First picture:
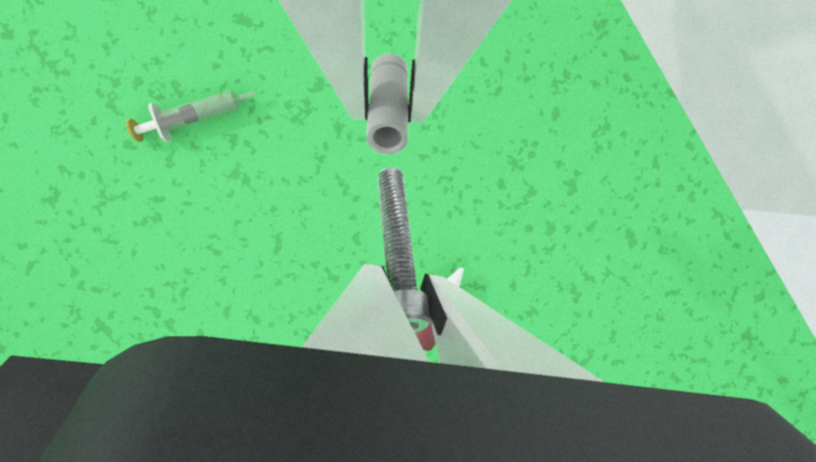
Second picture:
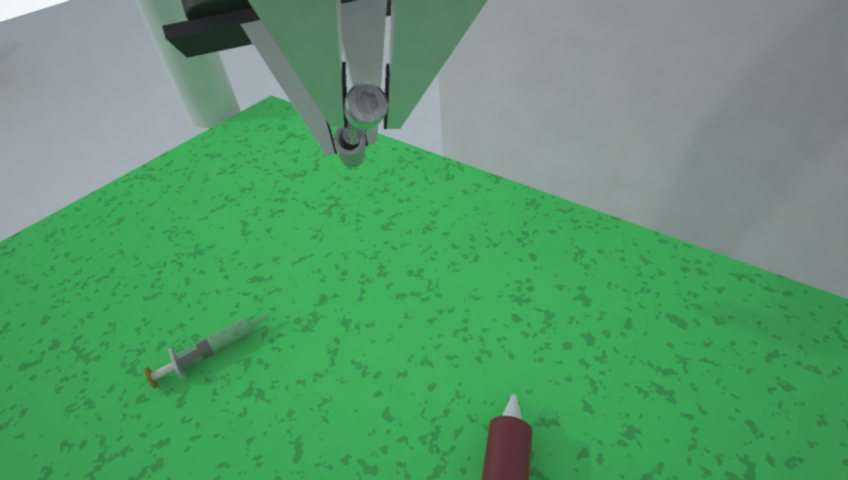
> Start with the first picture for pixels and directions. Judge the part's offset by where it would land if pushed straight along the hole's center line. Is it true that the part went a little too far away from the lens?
Yes
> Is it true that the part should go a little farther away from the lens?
No
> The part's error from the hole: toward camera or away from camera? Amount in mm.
Away from camera, 1.5 mm.
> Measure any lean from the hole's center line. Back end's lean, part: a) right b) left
a
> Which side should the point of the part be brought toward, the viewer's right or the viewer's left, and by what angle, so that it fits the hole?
The viewer's right, 6°
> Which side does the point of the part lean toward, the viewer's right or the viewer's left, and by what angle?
The viewer's left, 6°
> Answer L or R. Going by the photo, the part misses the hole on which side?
R
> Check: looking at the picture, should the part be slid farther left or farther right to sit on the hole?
Farther left
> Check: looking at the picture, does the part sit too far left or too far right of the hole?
Too far right
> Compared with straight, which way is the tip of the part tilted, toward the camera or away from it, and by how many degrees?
Toward the camera, 3°
